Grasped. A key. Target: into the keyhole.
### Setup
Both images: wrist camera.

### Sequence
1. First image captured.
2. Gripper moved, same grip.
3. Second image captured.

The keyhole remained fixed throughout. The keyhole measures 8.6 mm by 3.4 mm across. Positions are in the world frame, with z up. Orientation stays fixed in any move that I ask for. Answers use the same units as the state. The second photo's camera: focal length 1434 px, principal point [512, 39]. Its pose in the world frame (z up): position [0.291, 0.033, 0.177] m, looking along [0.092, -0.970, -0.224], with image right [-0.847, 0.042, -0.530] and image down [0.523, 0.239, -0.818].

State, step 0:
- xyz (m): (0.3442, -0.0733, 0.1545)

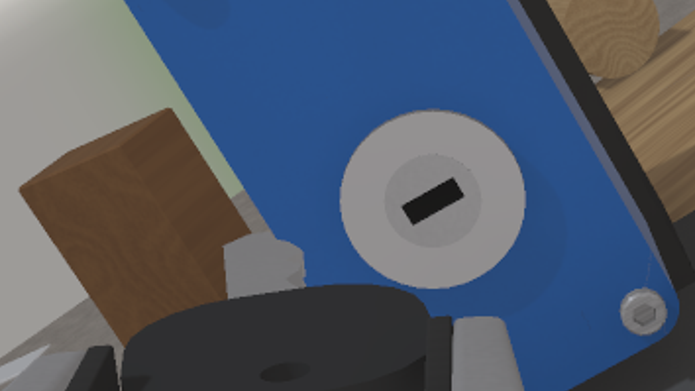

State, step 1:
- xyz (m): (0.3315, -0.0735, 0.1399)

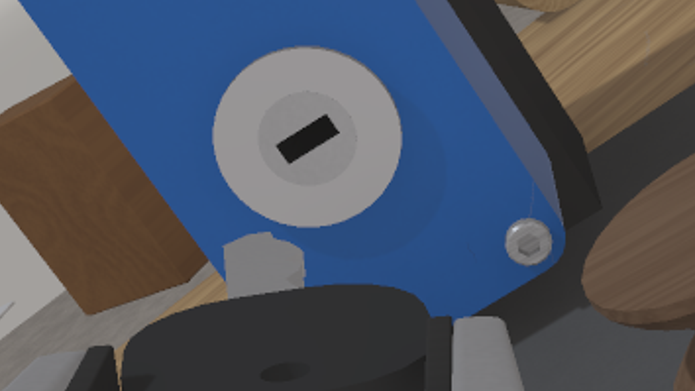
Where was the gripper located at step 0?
(0.3442, -0.0733, 0.1545)
